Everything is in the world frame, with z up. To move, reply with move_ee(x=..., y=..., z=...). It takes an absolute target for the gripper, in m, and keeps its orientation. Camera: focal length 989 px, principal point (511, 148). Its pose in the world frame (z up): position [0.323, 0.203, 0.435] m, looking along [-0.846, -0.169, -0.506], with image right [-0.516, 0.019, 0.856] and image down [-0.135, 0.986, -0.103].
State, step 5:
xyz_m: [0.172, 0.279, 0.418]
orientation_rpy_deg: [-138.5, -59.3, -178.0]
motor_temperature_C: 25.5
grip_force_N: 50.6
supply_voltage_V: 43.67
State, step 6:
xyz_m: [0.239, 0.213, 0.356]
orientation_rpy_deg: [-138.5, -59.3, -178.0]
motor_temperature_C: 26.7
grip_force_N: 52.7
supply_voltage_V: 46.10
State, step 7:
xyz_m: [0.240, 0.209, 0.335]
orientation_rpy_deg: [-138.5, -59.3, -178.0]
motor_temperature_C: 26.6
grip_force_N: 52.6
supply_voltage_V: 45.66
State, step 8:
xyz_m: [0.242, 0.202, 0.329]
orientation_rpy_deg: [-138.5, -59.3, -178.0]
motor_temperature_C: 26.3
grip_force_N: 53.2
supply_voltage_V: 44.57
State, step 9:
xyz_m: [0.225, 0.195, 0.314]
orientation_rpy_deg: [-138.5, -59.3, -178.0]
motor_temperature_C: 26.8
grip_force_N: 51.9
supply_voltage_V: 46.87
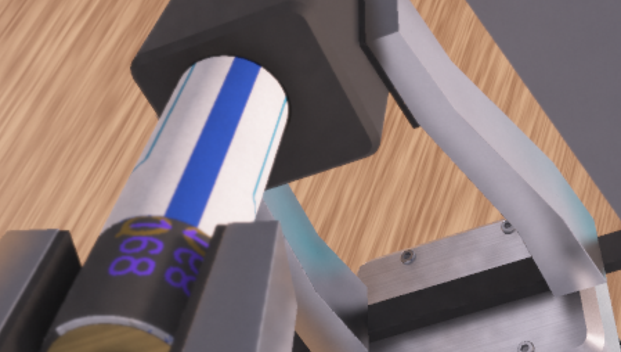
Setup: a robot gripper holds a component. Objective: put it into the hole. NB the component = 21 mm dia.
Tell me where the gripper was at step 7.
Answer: [0.240, 0.209, 0.335]
